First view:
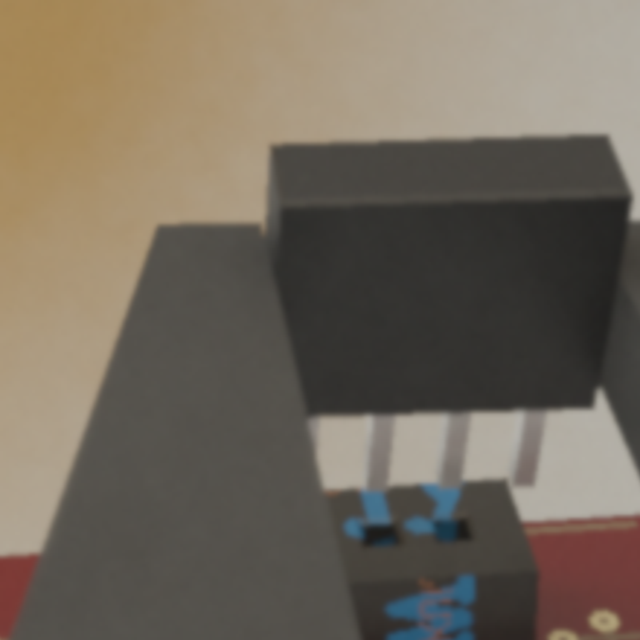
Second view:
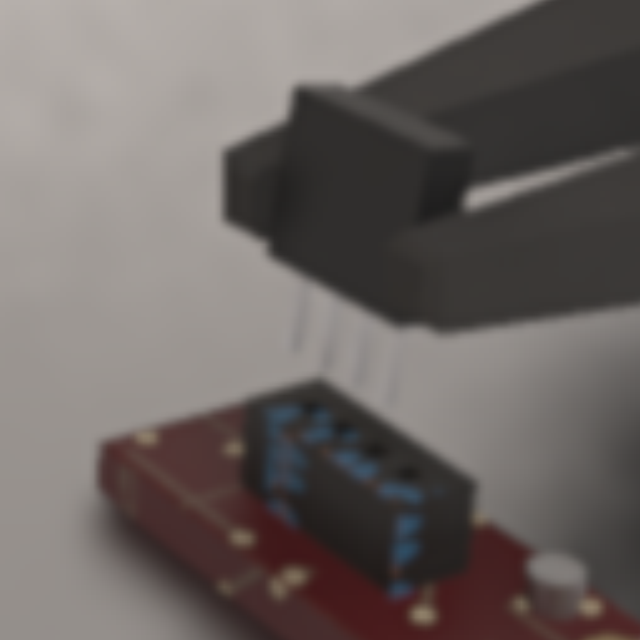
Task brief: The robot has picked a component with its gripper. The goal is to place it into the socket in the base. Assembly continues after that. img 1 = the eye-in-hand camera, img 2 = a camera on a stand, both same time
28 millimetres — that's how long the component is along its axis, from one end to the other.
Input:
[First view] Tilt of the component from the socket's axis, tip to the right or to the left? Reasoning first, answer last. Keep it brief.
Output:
Tip at (411, 481)
20 mm back along its center line: (436, 265)
If it were straight, that would be at (413, 237)
The difference has a component of 22.0 px to the right
At about 15.84 px/mm, that's 22.0 / 15.84 = 1.4 mm
Its top leans asin(1.4 / 20) = 4° that way, so its tip points to the left
=> Left

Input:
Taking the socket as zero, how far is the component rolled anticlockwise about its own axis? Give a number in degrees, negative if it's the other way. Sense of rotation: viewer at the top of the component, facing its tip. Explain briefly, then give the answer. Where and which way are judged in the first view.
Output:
Across its tip, its midline runs from (291, 485) to (532, 478)
Matched to the socket, that would run from (291, 485) to (532, 478)
So it's rolled about 0°
=> 0

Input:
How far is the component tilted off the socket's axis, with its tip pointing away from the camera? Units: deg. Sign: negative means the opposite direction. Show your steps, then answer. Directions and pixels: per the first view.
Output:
If it were straight, the component would be seen about 51° from end-on
It's seen about 43° from end-on
Its top leans 51 - 43 = 8° nearer to the camera, so its tip points further from the camera
=> +8

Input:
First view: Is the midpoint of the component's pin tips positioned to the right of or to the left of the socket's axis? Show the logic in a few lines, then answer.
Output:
Tip at (411, 481), socket at (344, 534)
Gap along the axis ≈ 4.6 mm
Pushed straight in, it lands at (411, 534)
Its miss has a component of 66.6 px to the right
Scale that way ≈ 14.37 px/mm
Offset = 66.6 / 14.37 = 4.6 mm
=> Right

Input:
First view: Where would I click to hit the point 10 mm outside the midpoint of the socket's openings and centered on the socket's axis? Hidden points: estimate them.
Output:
(343, 420)

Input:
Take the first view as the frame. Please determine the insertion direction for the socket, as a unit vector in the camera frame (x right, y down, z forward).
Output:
[0.08, 0.90, 0.44]

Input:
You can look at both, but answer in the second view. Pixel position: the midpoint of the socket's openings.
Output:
(358, 438)

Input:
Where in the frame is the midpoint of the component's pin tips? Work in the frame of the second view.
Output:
(336, 377)

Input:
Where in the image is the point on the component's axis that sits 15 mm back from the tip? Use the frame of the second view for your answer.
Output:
(361, 238)

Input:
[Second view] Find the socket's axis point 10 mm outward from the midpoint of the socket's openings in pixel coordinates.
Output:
(366, 349)

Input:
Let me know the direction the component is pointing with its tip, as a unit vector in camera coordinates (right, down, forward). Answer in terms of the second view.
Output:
[-0.12, 0.95, 0.28]

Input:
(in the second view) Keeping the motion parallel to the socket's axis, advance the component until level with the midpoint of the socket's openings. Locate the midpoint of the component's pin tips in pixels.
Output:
(333, 417)

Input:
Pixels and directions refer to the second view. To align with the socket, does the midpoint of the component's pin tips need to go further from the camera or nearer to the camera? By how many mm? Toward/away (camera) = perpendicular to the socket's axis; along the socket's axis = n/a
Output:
3.8 mm nearer
